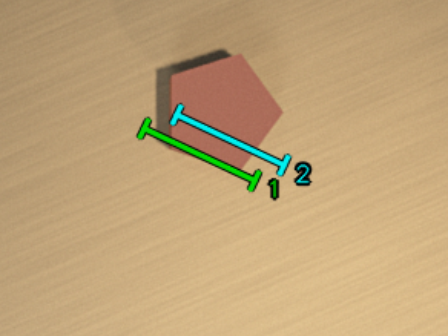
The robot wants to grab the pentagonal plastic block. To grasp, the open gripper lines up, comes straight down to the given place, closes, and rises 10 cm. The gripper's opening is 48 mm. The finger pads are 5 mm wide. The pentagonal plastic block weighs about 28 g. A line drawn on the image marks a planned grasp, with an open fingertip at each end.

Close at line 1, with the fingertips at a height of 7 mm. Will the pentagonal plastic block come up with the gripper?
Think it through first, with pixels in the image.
Open fingertips: (144, 128) and (254, 180)
Way in: clear.
The fingers overlap it by 16 mm from their tips.
Width at the pads: 30 mm
Once gripped, the pads press on it about 20° from head-on.
Weight: about 28 g
Center of mass: (219, 113), 18 mm horizontally from the middle of where it's gripped
The pads can hold that.
Answer: Yes.
